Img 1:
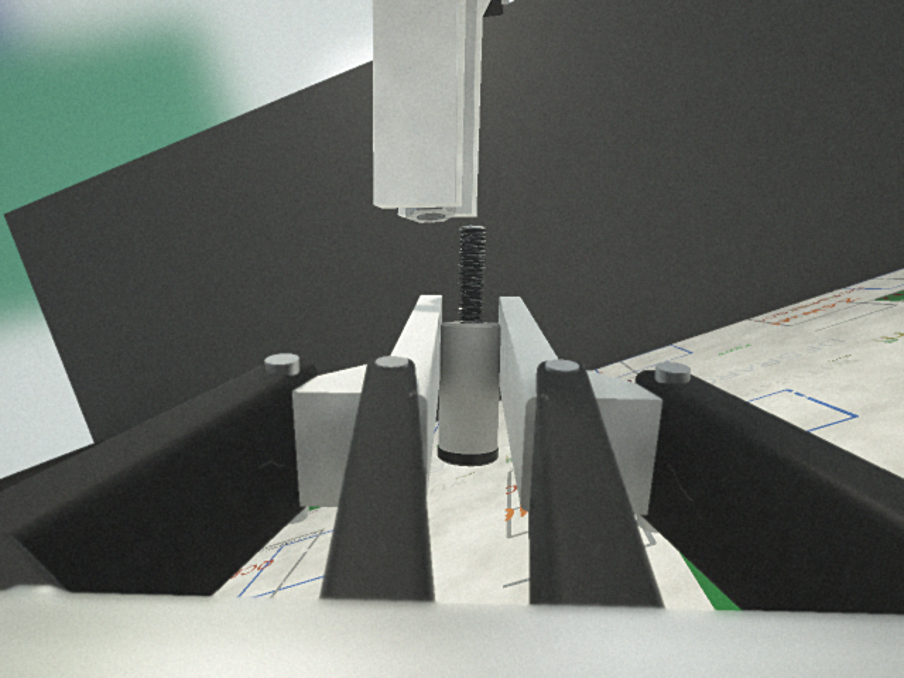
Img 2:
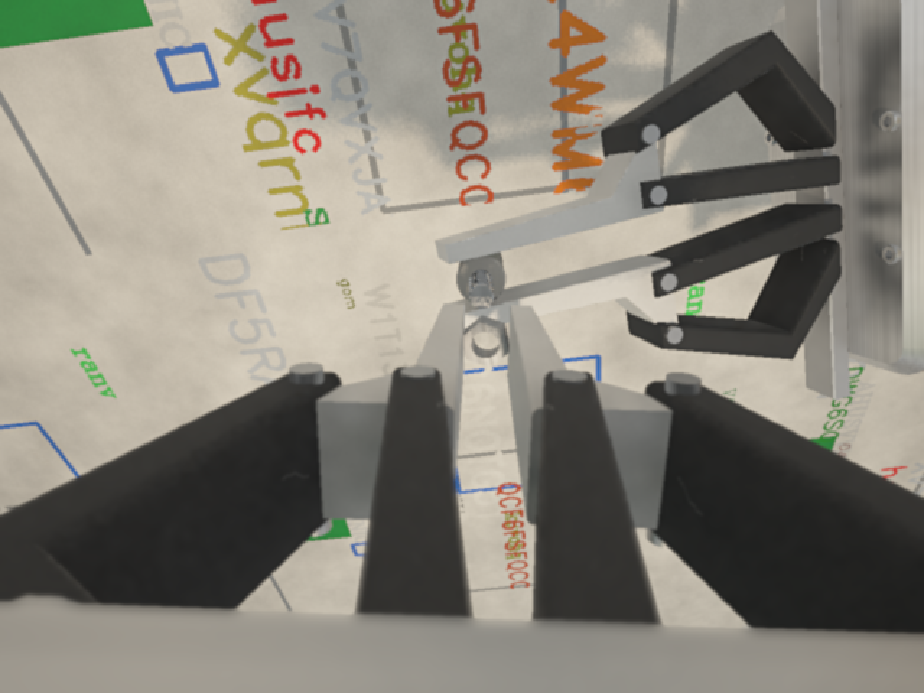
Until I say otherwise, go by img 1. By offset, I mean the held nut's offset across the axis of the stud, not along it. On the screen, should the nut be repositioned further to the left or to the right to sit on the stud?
It should be repositioned further to the right.
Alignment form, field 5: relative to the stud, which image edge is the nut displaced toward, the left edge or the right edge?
Left edge
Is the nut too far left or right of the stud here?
left
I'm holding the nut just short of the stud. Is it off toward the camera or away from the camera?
It's off away from the camera.
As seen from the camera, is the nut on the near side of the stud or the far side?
far
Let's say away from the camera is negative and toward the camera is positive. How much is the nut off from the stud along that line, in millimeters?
-0.6 mm
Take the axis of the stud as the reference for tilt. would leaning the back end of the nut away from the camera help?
no
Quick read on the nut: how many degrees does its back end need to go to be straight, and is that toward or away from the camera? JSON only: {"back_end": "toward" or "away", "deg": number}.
{"back_end": "toward", "deg": 7.5}
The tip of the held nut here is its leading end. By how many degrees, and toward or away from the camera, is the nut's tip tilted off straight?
7.5 degrees, toward the camera.
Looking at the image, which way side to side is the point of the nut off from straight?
Right
